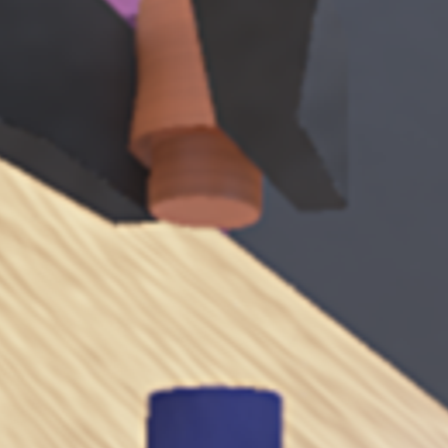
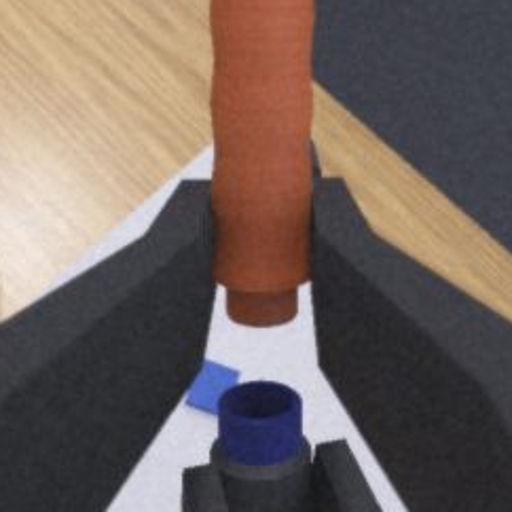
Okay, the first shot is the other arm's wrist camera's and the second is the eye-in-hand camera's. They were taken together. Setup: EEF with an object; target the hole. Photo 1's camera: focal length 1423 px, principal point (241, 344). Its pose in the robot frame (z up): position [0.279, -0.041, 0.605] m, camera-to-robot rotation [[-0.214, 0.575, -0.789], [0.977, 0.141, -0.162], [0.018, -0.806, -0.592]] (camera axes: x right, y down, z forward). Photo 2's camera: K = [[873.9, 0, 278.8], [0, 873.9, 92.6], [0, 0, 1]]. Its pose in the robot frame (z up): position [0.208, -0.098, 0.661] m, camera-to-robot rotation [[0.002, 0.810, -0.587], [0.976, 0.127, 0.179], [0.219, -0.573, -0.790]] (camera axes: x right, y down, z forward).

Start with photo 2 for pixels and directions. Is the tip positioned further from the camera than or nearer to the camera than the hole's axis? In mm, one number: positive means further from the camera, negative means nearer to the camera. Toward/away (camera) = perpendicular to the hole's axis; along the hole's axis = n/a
-5.7
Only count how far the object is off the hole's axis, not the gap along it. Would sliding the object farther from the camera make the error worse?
No
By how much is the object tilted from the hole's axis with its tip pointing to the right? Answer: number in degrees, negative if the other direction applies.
-1
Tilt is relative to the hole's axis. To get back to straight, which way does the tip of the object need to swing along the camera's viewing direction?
Away from the camera
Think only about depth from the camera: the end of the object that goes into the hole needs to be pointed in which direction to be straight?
Away from the camera
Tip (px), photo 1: (205, 213)
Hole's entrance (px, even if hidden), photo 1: (215, 393)
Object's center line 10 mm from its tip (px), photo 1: (208, 123)
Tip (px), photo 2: (262, 314)
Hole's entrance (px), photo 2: (259, 400)
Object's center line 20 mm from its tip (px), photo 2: (261, 194)
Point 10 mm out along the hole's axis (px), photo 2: (259, 345)
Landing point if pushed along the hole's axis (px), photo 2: (263, 417)
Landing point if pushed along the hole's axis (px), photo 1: (204, 386)
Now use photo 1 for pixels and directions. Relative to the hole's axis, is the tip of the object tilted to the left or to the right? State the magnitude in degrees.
2° left
